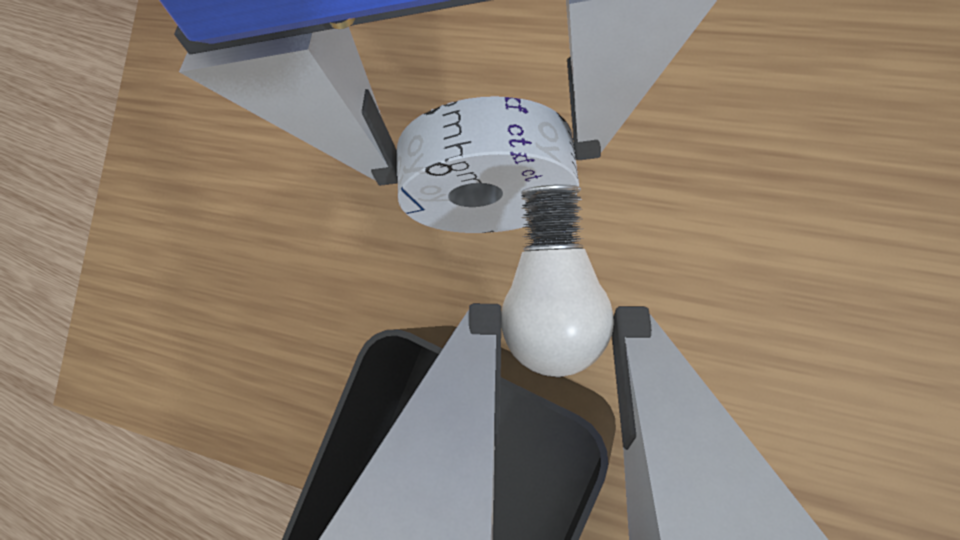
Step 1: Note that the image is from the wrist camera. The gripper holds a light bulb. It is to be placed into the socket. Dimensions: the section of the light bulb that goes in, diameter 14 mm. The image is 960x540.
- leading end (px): (550, 188)
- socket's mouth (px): (475, 195)
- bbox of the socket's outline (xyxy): [447, 182, 502, 207]
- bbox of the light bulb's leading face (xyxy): [521, 184, 580, 192]
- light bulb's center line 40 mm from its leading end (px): (558, 365)
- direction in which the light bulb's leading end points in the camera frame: [-0.04, -1.00, -0.01]
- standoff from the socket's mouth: 13.3 mm
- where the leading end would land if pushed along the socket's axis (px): (544, 137)
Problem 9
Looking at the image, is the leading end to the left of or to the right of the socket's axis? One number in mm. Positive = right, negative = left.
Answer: 18.9
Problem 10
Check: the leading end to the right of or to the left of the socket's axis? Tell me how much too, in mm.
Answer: right, 18.9 mm
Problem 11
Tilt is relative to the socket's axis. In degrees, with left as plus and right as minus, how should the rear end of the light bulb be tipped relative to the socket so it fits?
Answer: -3°
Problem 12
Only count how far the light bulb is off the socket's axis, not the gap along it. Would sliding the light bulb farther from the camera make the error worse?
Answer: No
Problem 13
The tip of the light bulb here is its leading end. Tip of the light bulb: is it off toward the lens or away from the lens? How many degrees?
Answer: Toward the lens, 19°
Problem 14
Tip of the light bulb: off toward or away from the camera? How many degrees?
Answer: Toward, 19°
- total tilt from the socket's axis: 19 degrees
